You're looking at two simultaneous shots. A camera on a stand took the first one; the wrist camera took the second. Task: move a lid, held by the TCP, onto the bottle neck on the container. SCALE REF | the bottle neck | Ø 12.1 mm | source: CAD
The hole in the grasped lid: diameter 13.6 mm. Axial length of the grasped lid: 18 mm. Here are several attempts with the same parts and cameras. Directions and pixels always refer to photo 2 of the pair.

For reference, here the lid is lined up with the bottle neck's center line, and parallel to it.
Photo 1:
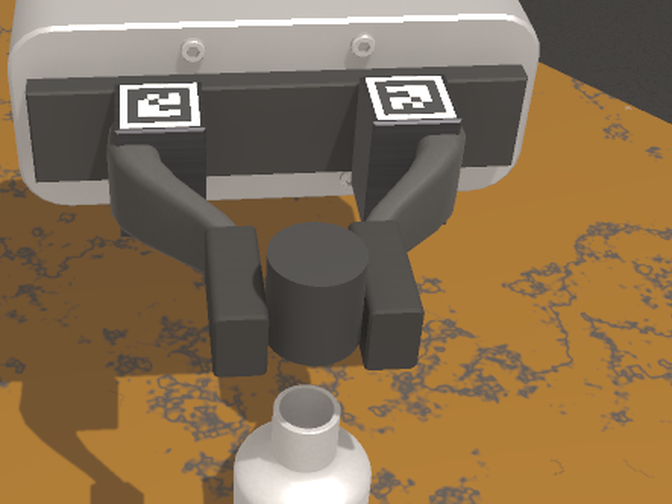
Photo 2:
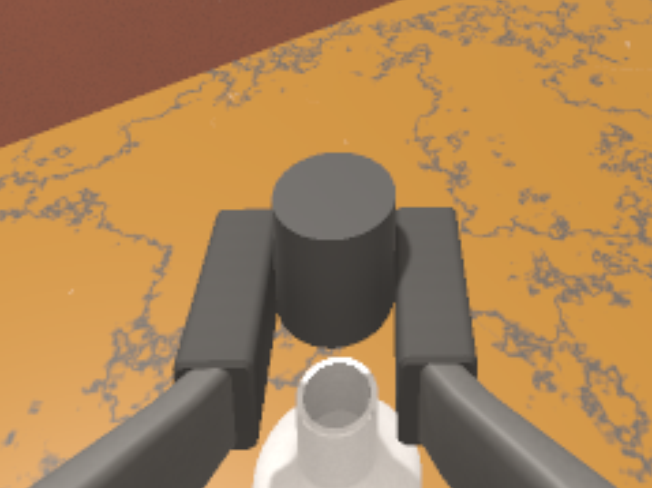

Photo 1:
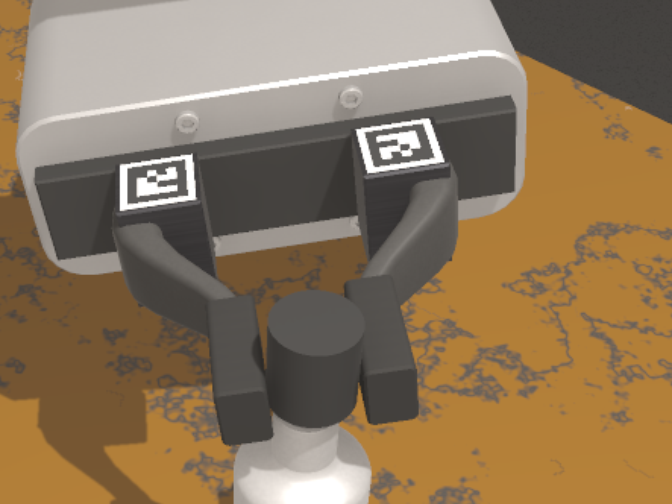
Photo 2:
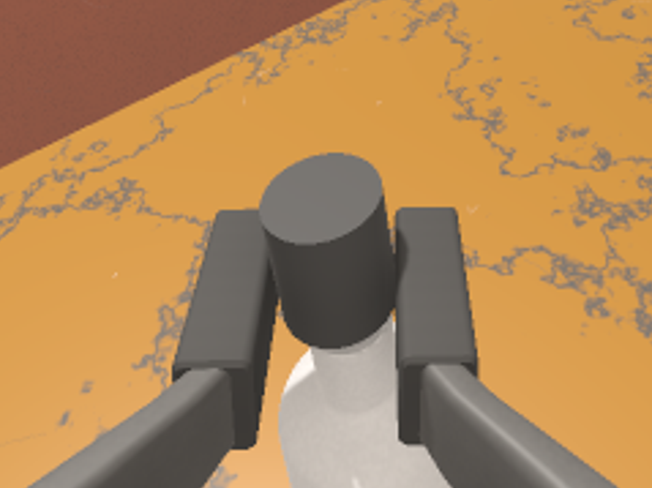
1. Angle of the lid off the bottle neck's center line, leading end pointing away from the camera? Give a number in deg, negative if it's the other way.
0

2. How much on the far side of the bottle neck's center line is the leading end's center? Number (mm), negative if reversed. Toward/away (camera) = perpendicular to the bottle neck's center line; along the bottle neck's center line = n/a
+0.3

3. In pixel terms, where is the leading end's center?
(340,296)

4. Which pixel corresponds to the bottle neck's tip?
(348,316)

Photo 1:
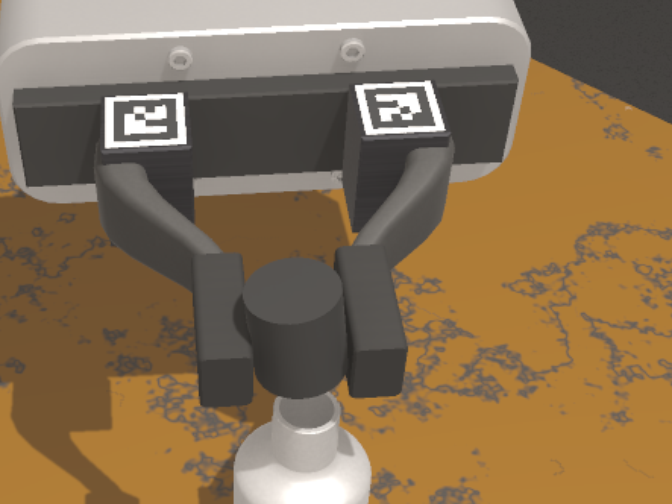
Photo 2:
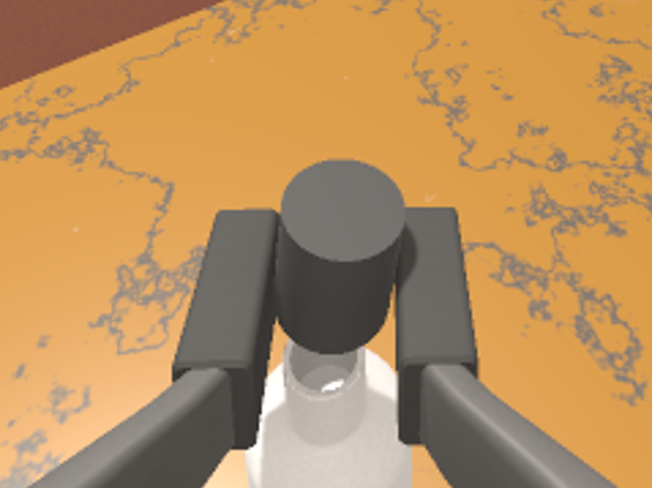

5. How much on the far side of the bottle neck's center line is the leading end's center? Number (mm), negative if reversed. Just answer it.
+0.4

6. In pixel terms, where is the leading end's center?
(331,297)

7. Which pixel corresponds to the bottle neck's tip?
(323,355)

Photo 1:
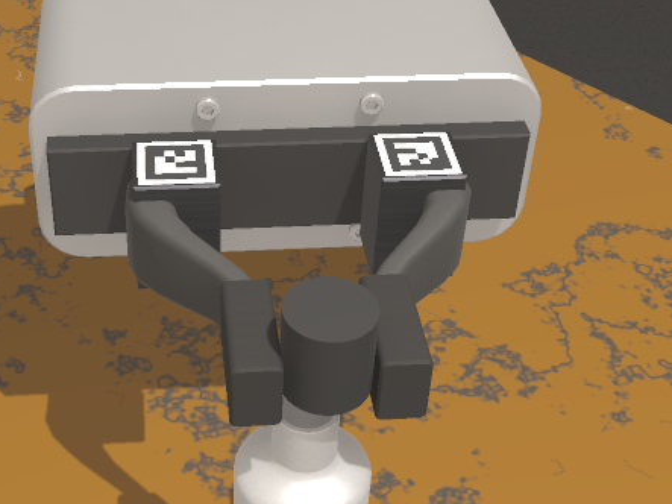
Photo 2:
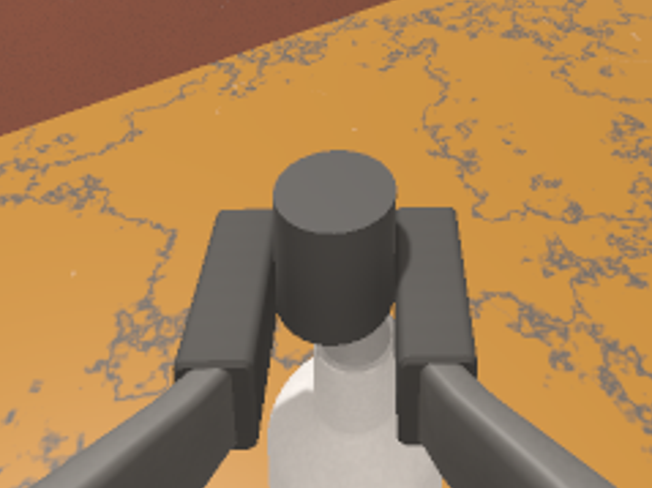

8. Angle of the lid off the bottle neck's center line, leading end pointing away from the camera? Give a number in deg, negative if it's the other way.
0

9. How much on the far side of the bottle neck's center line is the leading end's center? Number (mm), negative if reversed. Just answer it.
+0.4

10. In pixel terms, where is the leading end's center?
(335,295)

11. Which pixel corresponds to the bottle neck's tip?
(356,334)

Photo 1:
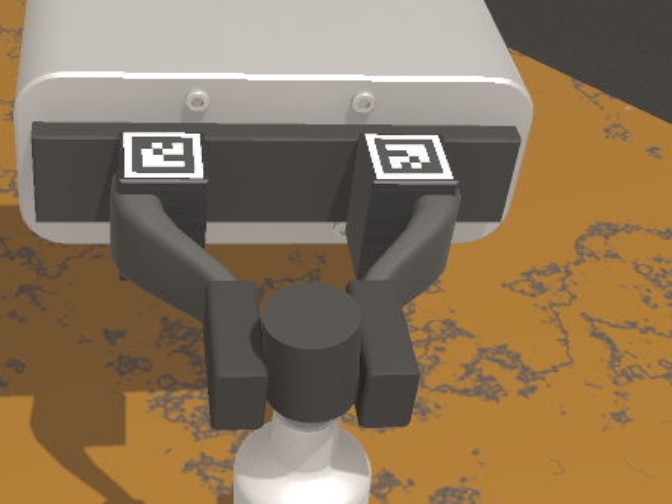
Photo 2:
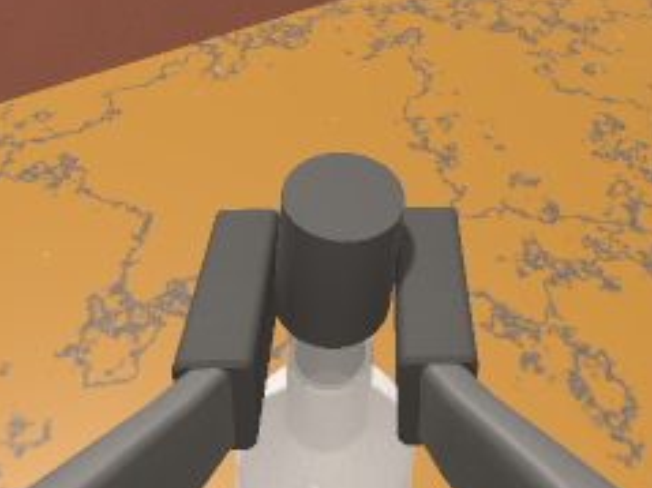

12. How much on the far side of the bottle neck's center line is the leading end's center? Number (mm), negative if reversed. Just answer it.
+2.3

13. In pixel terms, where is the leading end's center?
(332,296)

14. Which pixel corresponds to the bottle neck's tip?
(330,350)
